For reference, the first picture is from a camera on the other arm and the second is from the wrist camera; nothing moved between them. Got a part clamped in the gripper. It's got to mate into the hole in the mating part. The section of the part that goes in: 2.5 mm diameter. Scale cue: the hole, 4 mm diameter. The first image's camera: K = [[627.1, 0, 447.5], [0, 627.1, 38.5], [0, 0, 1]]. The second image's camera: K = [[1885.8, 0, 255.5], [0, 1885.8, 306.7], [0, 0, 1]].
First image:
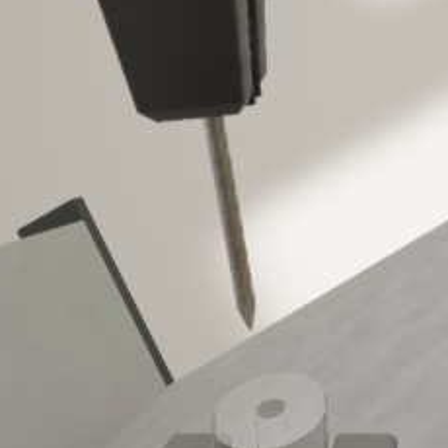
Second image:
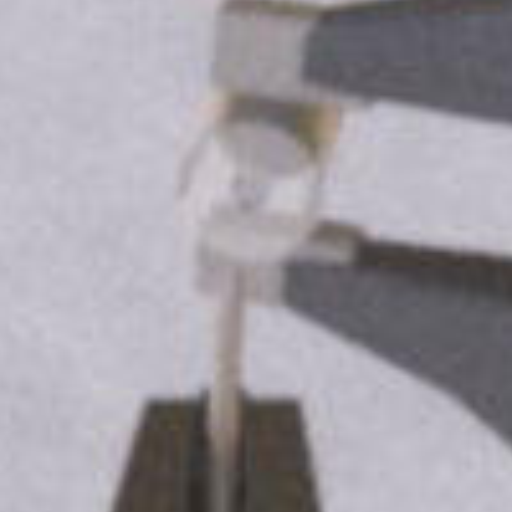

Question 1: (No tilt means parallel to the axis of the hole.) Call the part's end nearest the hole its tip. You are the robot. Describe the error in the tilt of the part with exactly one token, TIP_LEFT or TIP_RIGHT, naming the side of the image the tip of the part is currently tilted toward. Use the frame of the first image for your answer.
TIP_RIGHT
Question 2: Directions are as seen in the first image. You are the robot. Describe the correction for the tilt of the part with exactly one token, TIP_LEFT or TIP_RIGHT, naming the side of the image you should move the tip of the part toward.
TIP_LEFT
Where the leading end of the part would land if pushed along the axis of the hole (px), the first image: [253, 408]
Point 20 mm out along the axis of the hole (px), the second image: [222, 269]
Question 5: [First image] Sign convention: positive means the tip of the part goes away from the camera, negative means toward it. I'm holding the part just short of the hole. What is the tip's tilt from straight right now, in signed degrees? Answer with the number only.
5.2
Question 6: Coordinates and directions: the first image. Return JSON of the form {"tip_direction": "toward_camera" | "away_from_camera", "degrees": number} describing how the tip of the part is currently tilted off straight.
{"tip_direction": "away_from_camera", "degrees": 5.2}
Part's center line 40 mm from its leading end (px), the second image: [221, 491]
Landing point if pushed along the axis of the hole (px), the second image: [248, 213]
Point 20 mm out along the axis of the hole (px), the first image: [266, 272]
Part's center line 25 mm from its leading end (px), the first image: [221, 163]
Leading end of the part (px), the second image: [232, 257]
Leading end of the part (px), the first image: [250, 330]
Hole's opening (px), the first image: [270, 408]
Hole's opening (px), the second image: [249, 193]
